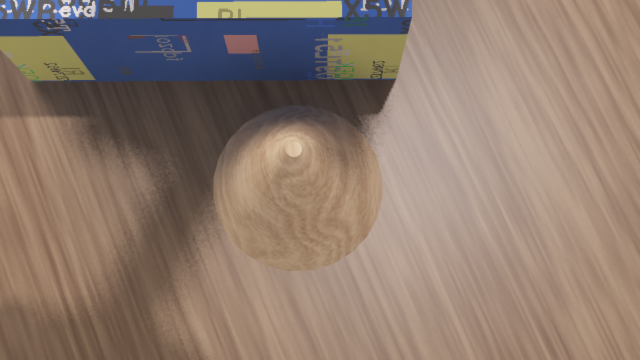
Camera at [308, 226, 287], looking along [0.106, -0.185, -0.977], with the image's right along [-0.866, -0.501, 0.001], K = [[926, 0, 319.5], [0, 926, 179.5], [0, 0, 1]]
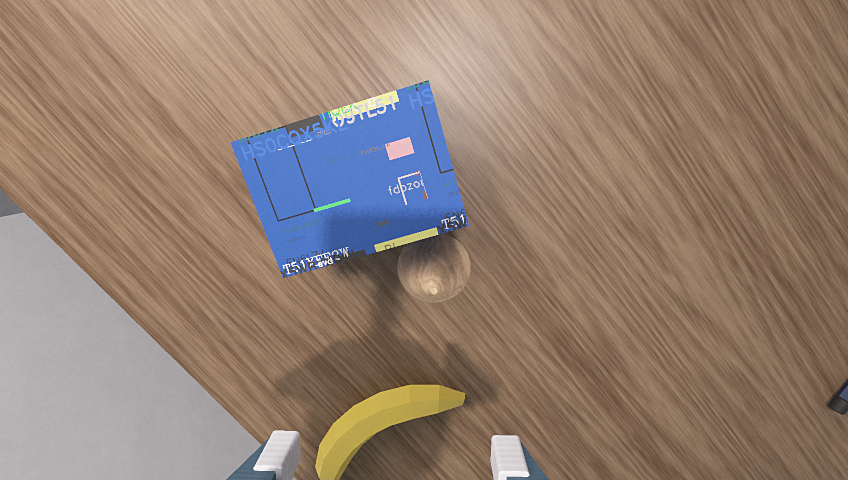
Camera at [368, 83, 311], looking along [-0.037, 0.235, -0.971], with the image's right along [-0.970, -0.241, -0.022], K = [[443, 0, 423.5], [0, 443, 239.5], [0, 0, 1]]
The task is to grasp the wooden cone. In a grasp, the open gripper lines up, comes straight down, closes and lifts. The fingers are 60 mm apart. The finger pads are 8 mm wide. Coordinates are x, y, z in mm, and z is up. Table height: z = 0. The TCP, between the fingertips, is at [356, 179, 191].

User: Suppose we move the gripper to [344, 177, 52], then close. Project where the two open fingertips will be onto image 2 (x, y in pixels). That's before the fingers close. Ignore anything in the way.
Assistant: [385, 293] and [482, 294]

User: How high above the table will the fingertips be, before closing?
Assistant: 52 mm

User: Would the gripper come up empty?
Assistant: Yes

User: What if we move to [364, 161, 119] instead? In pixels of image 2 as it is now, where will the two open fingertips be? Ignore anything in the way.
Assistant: [336, 301] and [465, 303]

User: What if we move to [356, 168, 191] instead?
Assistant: [307, 413] and [501, 417]
